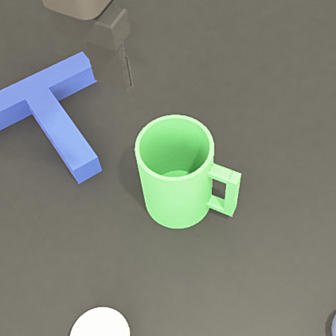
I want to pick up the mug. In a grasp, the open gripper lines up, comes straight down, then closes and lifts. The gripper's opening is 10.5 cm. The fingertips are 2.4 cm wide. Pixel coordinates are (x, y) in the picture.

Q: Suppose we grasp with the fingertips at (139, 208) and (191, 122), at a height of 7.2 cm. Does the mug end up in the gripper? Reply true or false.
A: true
